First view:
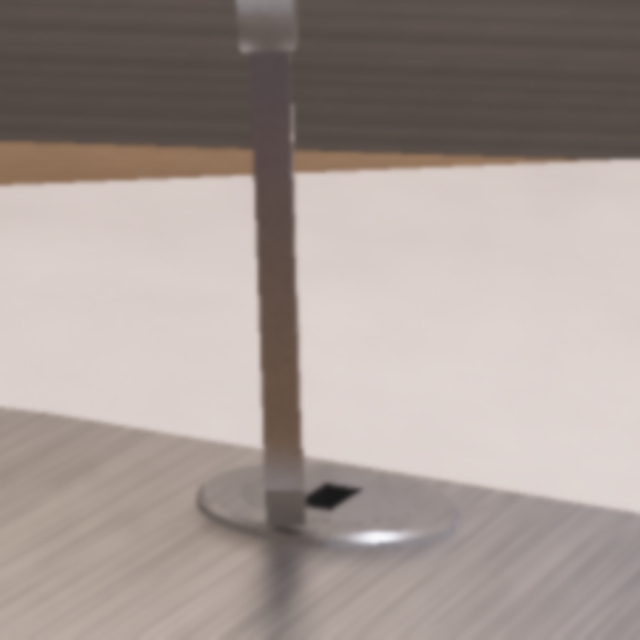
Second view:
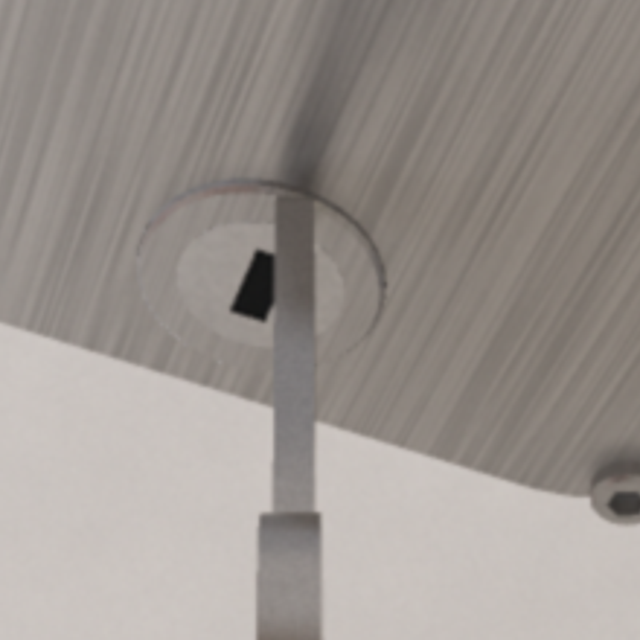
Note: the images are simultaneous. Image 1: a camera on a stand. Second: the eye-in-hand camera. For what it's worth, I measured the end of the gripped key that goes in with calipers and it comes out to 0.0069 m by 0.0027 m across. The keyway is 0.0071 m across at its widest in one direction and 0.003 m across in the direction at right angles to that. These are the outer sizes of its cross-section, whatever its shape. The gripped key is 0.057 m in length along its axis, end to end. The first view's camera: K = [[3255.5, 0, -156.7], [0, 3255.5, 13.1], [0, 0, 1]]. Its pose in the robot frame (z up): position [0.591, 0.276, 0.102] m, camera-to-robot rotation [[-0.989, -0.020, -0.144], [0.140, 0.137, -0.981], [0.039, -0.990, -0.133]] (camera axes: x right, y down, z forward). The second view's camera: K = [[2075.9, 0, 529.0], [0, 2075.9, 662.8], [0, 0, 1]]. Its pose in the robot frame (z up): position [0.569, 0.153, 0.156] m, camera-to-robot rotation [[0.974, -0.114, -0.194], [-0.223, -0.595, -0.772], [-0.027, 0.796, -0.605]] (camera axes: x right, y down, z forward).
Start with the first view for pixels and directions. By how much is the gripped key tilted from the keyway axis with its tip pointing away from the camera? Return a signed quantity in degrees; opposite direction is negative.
-3

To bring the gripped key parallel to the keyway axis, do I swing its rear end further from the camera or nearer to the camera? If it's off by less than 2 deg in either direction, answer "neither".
nearer

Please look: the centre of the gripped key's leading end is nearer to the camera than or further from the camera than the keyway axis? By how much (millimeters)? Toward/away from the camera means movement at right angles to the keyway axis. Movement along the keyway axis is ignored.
8.4 mm nearer

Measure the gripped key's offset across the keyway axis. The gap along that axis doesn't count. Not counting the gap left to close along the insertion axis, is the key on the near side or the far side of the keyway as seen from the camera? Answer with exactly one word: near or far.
near

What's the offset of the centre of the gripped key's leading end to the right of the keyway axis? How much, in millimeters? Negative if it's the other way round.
-2.9

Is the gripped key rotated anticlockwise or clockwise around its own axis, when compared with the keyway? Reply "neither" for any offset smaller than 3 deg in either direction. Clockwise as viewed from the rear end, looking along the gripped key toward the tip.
anticlockwise
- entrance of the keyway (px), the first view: (328, 497)
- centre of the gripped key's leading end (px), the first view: (286, 521)
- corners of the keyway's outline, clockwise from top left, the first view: (291, 505), (325, 483), (363, 489), (330, 512)
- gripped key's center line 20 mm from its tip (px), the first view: (276, 241)
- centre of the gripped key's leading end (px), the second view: (295, 206)
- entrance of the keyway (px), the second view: (260, 286)
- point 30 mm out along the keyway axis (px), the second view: (214, 587)
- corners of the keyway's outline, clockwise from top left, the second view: (256, 247), (293, 260), (265, 322), (228, 311)
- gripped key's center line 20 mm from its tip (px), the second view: (295, 414)
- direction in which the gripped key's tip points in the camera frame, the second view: [-0.06, -0.83, 0.55]
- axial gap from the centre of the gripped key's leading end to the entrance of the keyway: 0.3 mm
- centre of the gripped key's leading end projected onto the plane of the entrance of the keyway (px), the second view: (296, 203)
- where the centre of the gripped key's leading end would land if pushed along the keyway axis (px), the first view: (286, 526)

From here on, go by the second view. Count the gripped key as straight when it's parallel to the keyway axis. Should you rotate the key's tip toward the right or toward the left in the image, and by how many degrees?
Toward the right, 6°

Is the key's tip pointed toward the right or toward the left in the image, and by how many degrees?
Toward the left, 6°

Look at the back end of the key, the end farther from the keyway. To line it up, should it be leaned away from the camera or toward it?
Toward it
